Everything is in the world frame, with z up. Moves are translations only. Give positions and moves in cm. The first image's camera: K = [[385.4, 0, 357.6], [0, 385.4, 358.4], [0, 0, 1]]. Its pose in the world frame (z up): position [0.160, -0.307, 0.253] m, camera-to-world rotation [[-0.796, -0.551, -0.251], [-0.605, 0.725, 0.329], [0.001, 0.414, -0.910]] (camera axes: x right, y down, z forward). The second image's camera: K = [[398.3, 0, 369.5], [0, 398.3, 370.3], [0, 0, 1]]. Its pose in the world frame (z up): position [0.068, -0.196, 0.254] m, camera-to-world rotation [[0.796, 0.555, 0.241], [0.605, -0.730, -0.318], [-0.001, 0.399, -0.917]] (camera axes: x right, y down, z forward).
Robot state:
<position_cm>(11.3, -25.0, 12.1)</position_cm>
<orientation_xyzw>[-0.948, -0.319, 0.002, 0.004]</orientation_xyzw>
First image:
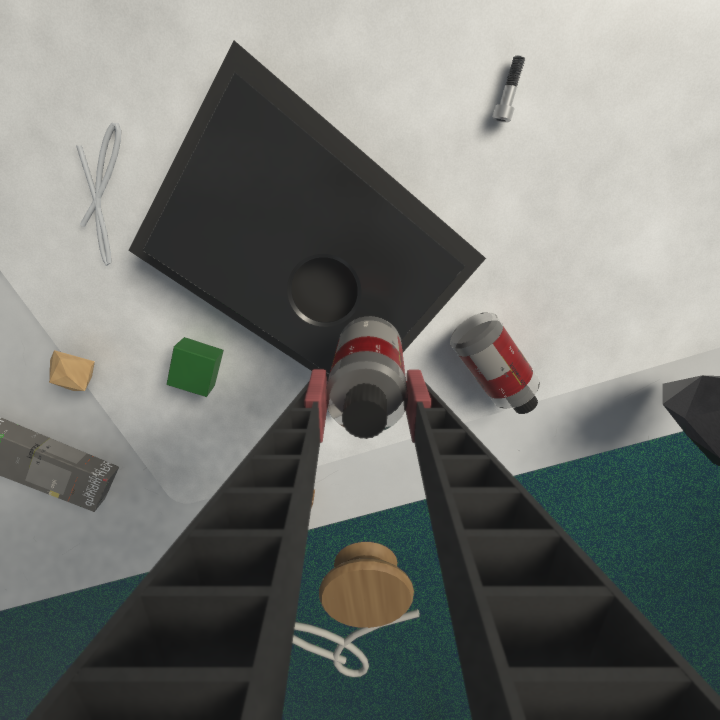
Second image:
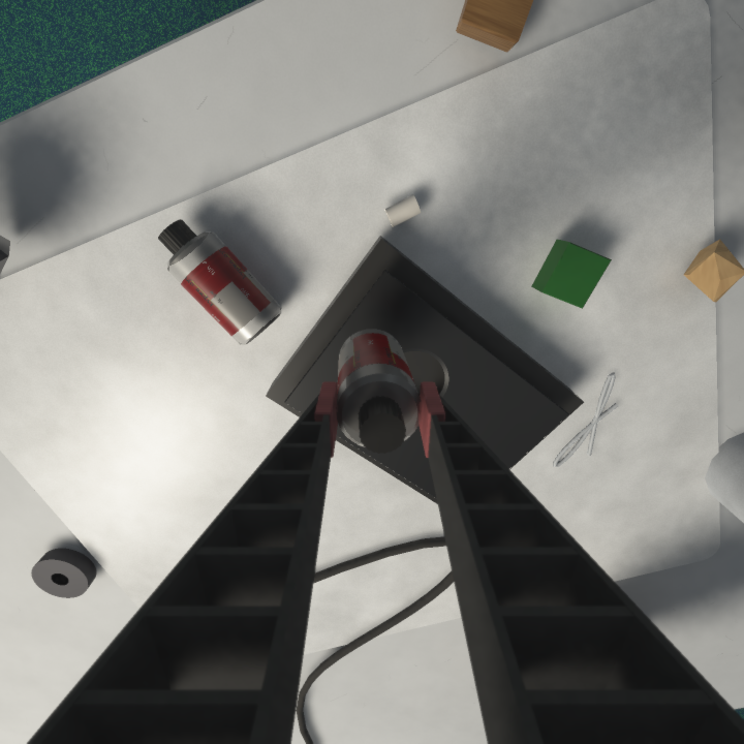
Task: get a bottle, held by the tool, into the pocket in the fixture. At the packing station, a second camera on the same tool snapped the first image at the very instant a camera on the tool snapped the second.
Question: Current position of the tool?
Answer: (11.3, -25.0, 12.1)

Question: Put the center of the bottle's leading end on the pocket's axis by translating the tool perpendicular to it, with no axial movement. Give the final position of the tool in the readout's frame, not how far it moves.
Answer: (14.5, -25.3, 12.1)

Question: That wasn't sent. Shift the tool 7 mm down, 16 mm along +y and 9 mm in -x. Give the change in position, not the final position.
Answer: (-0.9, 1.6, -0.7)
